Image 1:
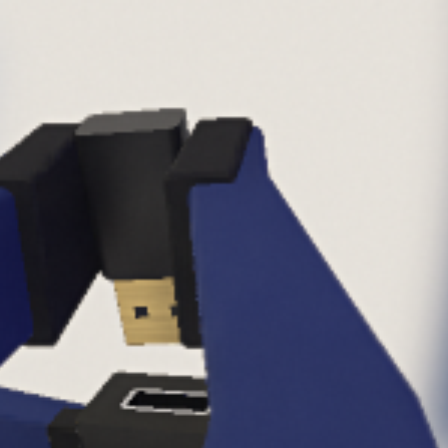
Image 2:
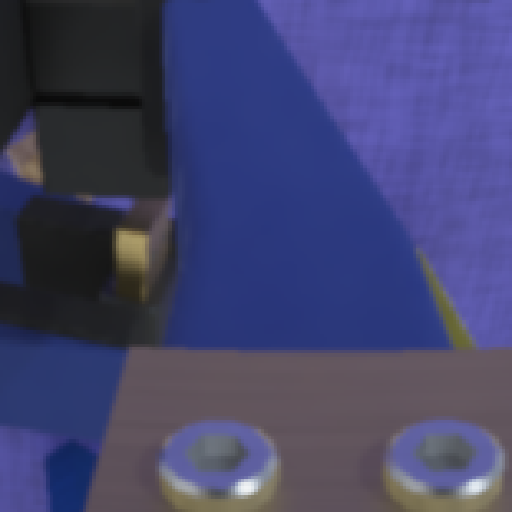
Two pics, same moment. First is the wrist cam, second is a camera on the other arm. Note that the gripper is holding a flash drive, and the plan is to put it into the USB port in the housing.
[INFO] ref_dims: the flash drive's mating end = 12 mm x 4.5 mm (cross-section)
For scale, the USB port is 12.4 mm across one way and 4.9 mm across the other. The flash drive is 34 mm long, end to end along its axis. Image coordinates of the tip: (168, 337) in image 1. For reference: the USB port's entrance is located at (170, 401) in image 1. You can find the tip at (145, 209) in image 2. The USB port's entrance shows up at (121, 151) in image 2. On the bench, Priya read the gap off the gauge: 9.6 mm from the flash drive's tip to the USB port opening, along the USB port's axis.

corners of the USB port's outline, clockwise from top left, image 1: (136, 391), (214, 396), (205, 412), (125, 406)
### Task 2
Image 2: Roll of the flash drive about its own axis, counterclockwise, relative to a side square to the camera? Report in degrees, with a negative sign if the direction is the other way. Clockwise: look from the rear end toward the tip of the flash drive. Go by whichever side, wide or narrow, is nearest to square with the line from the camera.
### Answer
16
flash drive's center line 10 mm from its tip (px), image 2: (142, 266)
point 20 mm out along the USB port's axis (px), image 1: (154, 278)
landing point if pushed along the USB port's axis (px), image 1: (175, 393)
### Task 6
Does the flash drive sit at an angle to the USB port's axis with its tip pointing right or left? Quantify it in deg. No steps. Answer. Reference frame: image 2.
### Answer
right, 7°
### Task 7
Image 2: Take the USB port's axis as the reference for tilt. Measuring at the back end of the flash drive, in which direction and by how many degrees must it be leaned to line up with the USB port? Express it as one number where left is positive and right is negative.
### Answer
-7°
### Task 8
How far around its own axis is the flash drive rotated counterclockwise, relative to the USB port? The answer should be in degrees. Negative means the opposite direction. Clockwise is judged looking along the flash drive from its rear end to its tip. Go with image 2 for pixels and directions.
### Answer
9
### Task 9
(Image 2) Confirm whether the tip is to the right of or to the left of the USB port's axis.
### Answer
right
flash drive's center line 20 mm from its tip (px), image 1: (146, 214)
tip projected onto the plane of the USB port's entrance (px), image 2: (140, 151)
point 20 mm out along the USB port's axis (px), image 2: (133, 267)
